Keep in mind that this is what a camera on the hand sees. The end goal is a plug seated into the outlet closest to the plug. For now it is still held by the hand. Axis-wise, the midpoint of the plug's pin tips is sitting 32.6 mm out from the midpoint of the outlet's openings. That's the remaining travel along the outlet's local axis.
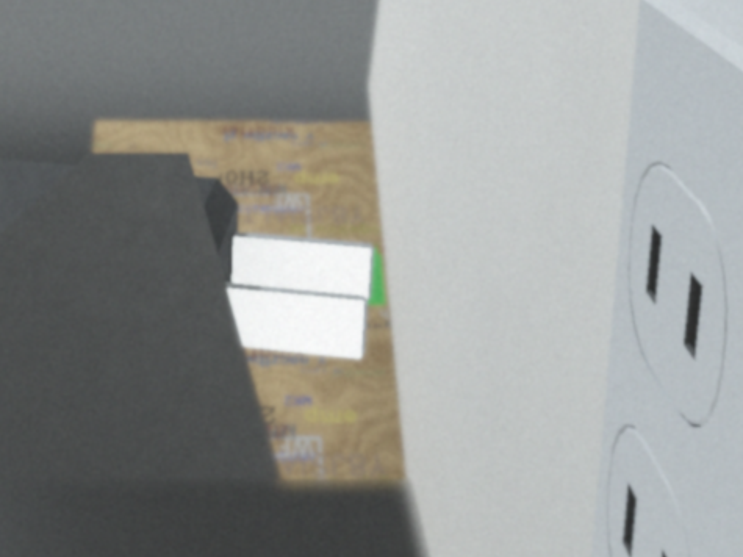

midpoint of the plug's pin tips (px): [369, 298]
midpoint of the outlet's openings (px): [672, 289]
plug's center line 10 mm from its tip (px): [275, 289]
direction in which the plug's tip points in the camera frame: [0.99, 0.07, -0.15]
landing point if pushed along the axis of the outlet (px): [676, 299]
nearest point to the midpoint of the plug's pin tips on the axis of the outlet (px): [367, 287]
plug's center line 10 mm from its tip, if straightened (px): [275, 298]
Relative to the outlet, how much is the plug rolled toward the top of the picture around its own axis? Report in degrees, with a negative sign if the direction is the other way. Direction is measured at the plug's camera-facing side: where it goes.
-1
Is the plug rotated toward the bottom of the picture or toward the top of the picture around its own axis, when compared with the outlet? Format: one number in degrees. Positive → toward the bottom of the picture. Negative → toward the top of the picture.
1
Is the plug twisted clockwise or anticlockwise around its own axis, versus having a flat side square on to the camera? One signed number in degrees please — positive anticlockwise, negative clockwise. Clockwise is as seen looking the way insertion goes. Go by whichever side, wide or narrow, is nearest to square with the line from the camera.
-27
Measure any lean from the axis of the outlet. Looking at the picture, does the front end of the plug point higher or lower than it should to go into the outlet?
lower
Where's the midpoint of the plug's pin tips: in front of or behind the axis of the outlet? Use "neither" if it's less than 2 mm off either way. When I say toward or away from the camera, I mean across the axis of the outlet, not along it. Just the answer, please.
neither
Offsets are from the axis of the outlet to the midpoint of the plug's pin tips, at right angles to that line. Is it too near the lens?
Yes
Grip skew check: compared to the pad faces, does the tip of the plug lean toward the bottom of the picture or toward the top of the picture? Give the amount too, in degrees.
1° down
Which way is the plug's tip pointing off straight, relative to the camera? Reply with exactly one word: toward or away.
toward
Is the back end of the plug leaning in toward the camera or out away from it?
away
